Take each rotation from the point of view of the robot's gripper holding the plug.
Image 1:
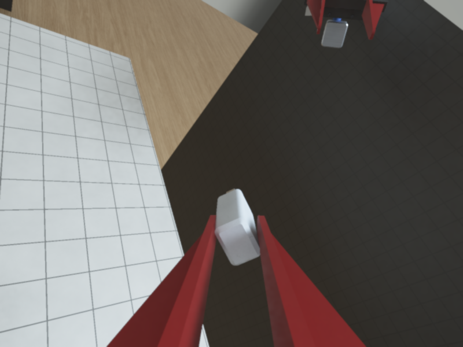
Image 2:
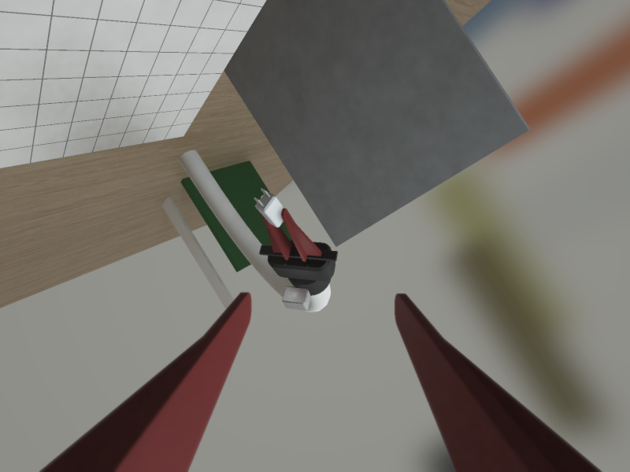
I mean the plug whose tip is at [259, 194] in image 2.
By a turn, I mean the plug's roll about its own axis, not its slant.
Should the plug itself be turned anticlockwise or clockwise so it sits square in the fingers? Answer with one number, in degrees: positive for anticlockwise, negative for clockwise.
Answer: -25.3
